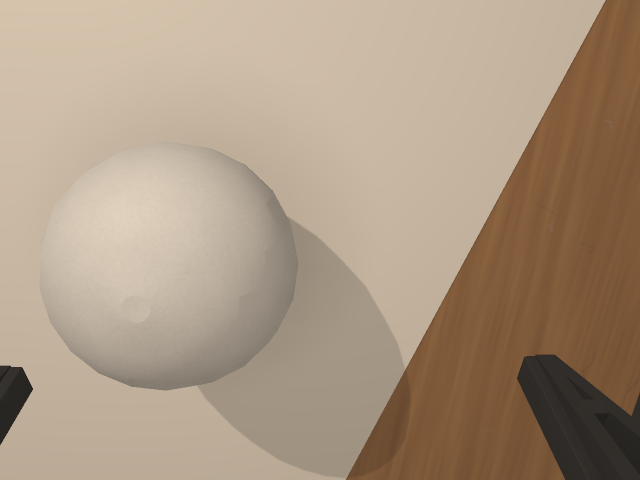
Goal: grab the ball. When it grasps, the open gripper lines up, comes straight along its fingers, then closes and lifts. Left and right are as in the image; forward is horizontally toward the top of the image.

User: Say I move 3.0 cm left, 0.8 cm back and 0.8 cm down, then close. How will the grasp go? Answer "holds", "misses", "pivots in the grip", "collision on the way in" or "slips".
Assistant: misses

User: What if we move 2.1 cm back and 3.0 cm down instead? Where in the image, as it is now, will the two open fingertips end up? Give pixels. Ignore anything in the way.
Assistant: (103, 390) and (464, 382)
